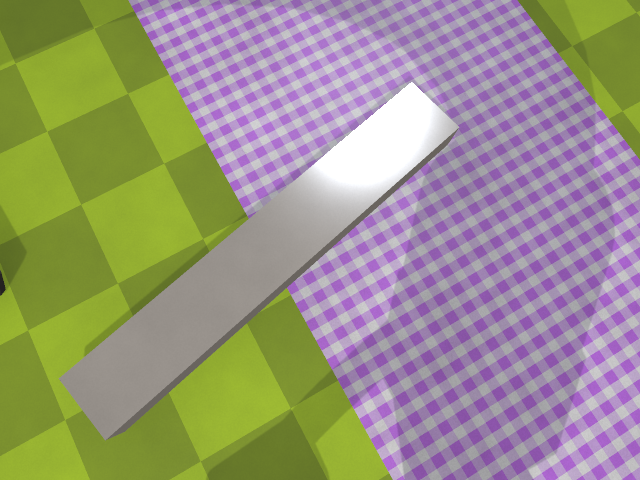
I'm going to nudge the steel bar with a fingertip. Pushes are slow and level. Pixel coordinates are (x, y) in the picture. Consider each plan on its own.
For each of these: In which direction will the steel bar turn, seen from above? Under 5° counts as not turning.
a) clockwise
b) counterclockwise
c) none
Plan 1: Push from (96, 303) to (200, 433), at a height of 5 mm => b
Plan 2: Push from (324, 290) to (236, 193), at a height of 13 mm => b
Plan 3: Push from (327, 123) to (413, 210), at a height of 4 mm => a
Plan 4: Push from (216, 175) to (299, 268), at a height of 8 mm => a
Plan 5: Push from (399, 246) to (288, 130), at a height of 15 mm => b
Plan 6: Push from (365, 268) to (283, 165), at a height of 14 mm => b
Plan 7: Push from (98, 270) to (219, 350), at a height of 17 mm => b
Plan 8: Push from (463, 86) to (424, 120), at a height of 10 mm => c
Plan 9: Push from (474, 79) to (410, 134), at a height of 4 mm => c
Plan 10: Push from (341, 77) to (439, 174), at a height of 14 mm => a
